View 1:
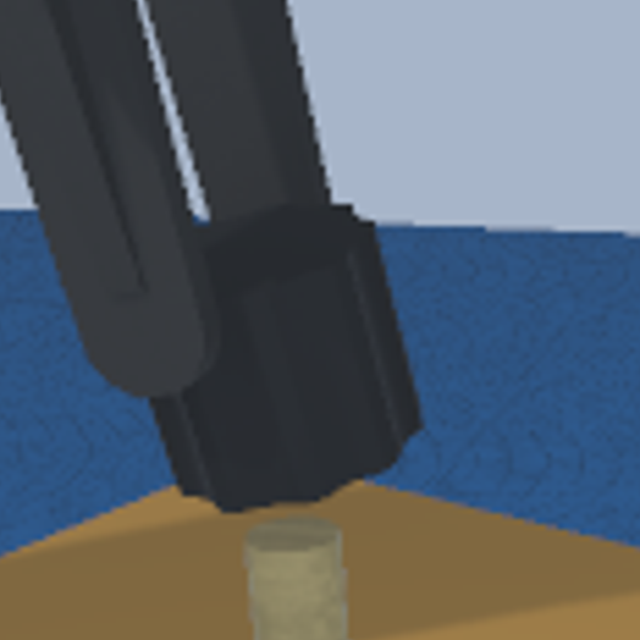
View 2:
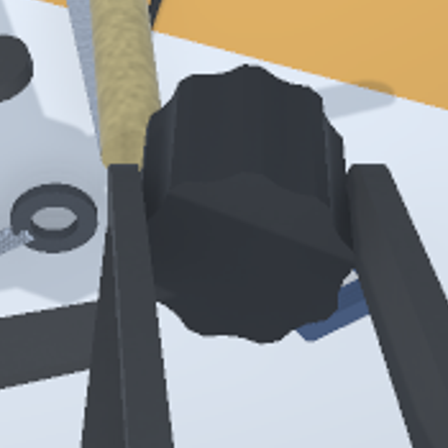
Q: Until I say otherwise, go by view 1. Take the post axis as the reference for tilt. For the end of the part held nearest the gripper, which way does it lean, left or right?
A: left
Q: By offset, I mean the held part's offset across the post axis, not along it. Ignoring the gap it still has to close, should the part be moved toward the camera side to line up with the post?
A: Yes
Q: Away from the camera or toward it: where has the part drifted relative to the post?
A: Away from it
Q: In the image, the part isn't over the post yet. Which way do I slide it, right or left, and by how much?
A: Left, 1 mm
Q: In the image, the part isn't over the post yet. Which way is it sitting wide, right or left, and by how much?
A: Right, 1 mm
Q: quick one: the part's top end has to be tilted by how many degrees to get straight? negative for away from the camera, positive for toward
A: -5.5°
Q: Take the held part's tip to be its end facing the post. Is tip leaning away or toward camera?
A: away
